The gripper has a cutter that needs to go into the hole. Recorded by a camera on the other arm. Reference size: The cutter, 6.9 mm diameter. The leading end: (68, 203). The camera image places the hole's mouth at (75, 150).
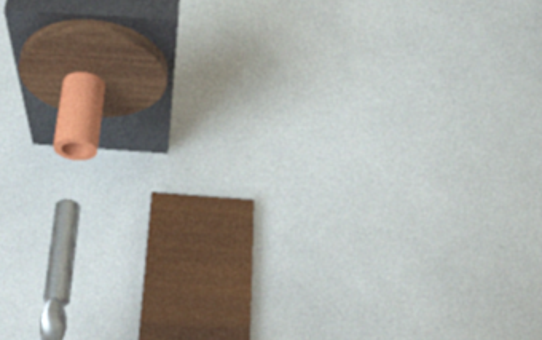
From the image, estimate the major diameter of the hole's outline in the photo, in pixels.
29 px

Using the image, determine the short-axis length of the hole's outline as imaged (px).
14 px

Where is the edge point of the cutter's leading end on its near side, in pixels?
(68, 199)

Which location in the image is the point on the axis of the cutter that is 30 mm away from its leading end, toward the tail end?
(55, 310)

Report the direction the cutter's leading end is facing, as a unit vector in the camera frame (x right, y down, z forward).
[0.07, -0.85, 0.52]

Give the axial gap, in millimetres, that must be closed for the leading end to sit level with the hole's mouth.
16.3 mm

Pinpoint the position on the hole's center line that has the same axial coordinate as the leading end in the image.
(68, 203)

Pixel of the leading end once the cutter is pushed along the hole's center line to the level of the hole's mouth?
(75, 150)

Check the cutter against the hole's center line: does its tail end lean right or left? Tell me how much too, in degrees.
right, 0.1°

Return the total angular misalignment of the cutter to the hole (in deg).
0.1°

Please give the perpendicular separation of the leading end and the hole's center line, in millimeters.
0.1 mm
